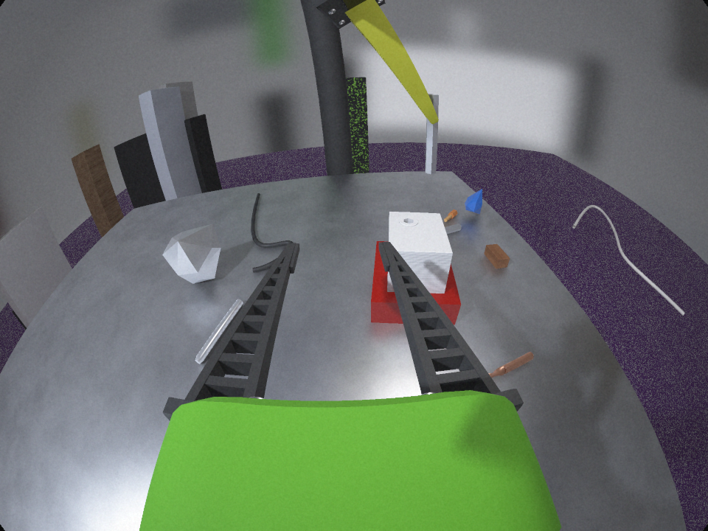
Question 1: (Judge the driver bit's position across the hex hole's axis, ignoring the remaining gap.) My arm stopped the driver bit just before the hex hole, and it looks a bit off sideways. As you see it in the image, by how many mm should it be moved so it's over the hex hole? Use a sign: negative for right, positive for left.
+15.1 mm

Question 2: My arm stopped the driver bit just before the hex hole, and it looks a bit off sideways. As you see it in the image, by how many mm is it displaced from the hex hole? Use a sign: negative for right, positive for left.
-15.1 mm

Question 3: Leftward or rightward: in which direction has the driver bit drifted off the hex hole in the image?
Rightward
